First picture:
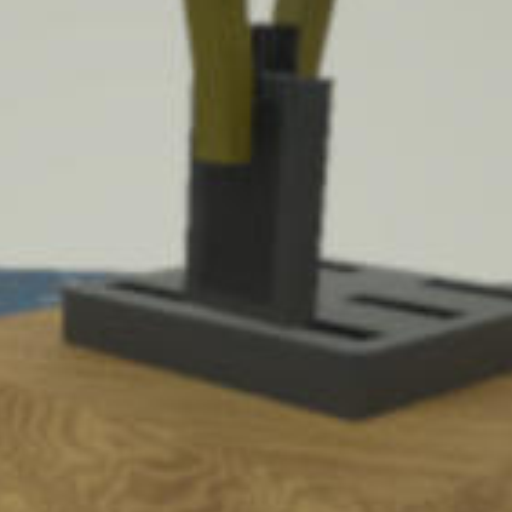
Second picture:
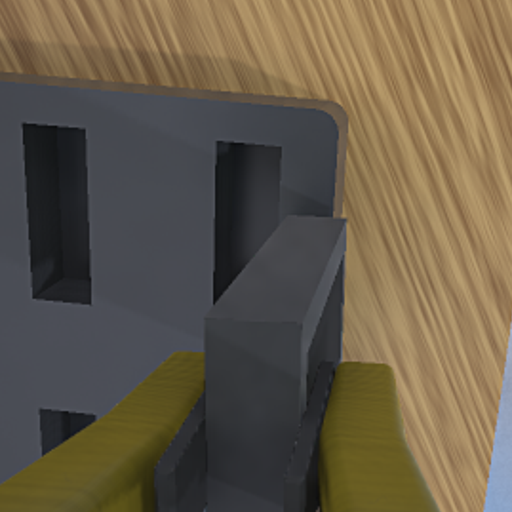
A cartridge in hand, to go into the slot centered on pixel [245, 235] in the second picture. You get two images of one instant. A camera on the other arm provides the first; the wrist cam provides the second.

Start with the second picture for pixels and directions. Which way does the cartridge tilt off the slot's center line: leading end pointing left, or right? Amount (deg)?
1° left

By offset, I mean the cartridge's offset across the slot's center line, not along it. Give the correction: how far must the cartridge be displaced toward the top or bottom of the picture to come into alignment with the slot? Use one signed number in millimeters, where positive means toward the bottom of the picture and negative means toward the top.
-12.1 mm

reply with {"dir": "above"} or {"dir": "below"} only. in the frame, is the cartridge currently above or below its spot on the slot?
{"dir": "below"}

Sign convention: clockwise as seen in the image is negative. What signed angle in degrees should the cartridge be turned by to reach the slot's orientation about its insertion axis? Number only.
-2

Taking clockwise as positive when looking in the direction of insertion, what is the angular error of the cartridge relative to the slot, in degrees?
-2°

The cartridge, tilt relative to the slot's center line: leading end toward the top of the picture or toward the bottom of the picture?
Down

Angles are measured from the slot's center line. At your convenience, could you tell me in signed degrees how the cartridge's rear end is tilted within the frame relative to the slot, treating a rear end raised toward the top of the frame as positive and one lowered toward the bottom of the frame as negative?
+2°

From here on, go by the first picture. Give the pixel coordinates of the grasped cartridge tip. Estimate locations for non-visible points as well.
[248, 312]

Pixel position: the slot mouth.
[318, 325]

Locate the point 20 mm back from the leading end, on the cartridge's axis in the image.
[252, 233]

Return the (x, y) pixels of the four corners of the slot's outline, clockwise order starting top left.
[250, 318], [280, 311], [391, 334], [361, 341]

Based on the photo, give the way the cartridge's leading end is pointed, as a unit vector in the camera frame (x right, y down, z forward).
[-0.02, 0.96, 0.29]

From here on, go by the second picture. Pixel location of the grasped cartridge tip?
[315, 304]

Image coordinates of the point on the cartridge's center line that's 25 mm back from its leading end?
[295, 353]

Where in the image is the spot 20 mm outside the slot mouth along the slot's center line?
[217, 267]

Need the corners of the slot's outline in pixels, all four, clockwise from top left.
[215, 140], [281, 146], [273, 324], [212, 318]

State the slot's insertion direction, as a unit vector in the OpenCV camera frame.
[0.09, -0.30, 0.95]

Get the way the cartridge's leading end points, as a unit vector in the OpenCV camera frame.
[0.06, -0.26, 0.96]

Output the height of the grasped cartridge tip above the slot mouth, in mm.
3.8

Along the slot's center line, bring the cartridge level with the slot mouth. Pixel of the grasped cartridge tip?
[318, 297]

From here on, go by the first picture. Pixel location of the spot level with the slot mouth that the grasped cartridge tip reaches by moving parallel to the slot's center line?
[247, 326]

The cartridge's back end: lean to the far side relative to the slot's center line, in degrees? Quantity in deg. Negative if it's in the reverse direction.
-3

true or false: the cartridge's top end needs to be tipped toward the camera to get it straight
false
